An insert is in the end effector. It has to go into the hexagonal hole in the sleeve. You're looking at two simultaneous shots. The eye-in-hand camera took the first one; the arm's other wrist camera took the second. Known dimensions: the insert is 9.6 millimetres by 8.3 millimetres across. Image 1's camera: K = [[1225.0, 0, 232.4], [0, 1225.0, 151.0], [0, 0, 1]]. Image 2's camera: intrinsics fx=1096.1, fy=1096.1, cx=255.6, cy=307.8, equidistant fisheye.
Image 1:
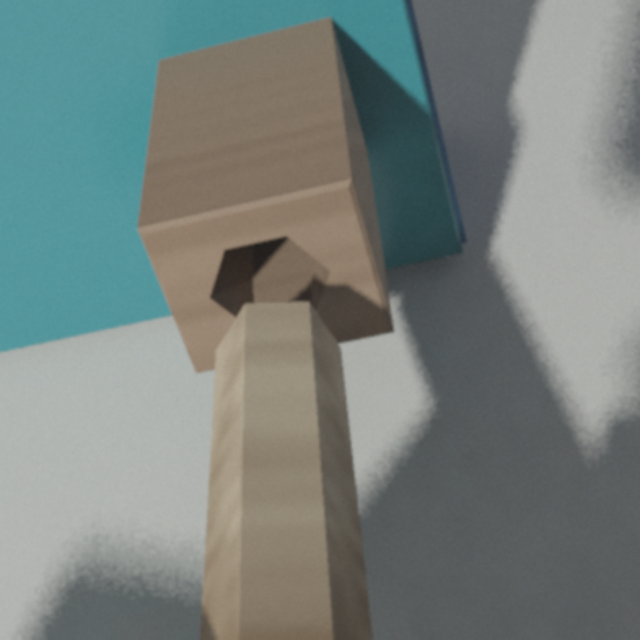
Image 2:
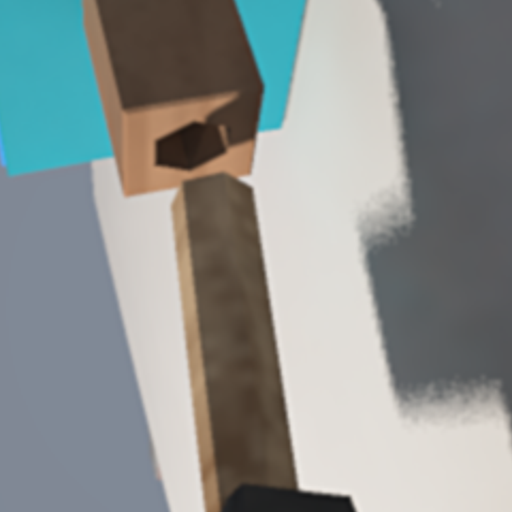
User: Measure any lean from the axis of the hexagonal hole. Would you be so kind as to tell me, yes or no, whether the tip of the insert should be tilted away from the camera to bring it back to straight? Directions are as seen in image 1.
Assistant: No
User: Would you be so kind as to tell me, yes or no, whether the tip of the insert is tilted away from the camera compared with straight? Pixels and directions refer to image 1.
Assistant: Yes
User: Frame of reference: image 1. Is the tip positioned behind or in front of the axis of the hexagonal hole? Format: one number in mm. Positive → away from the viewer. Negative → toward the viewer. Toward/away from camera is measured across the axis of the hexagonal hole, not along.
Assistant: 0.4
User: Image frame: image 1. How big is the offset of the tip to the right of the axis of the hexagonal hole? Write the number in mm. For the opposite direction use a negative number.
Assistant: 0.6
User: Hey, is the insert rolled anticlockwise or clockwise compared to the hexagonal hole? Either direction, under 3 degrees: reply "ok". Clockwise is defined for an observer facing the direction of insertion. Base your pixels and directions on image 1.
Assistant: clockwise
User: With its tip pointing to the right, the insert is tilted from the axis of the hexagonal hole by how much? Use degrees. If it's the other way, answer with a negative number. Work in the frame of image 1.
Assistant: 0
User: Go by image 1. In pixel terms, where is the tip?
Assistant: [278, 349]
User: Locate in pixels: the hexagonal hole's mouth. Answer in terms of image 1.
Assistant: [269, 284]
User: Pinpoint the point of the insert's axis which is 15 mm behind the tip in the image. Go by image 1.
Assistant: [281, 477]
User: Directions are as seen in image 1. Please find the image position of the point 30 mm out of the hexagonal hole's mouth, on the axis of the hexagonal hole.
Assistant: [277, 593]
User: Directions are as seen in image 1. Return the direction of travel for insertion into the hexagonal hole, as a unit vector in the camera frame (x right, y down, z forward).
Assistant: [0.01, -0.54, 0.84]
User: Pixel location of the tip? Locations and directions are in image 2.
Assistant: [211, 196]
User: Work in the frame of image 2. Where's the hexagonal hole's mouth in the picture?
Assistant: [191, 146]
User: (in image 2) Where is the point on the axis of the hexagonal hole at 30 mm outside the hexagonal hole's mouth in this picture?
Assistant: [258, 379]
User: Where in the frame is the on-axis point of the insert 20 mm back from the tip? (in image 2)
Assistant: [232, 355]
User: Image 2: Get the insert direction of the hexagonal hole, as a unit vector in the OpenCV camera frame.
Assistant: [-0.26, -0.87, 0.42]
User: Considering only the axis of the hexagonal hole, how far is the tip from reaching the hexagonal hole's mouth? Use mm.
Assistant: 7.4 mm
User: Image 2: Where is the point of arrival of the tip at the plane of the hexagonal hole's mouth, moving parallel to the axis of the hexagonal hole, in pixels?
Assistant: [196, 143]
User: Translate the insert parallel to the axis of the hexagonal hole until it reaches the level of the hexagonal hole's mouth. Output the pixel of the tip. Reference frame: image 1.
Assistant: [276, 288]
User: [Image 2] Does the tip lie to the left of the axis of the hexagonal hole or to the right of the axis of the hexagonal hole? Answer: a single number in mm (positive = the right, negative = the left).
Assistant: 0.6
